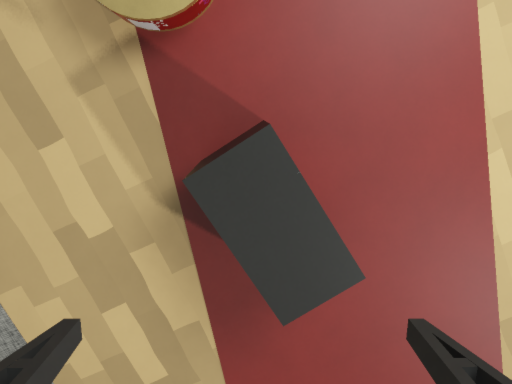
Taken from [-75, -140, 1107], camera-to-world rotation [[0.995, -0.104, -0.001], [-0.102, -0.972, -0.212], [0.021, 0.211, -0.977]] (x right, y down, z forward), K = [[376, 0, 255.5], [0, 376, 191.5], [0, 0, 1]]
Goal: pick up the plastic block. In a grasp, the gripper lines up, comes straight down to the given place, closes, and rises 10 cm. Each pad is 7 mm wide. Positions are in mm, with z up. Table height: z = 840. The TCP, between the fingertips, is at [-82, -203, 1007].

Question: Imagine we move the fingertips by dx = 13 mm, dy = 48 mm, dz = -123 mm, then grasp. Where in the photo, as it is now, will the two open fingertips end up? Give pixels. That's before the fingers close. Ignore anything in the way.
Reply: [177, 134] and [340, 136]

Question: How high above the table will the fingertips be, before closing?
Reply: 44 mm

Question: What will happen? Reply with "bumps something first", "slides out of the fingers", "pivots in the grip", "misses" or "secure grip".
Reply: slides out of the fingers

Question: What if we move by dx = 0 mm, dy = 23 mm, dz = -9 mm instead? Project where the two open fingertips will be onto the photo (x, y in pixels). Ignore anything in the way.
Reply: [78, 243] and [394, 244]

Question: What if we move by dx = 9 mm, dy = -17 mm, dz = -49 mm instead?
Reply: [159, 298] and [381, 298]
